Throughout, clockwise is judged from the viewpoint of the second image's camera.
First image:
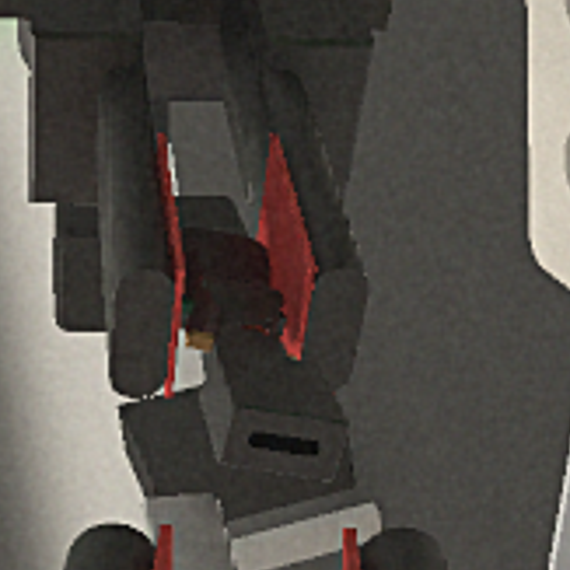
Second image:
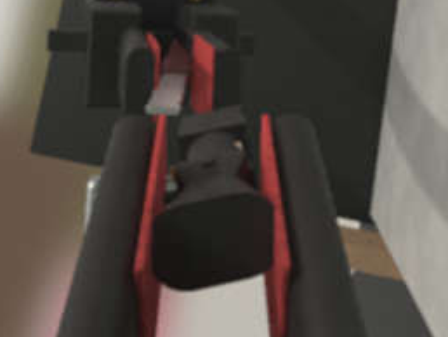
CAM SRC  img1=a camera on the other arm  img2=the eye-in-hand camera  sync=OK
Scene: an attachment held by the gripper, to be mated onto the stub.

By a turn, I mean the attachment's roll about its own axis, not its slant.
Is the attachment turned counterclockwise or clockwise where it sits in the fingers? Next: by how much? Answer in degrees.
Counterclockwise, 12°
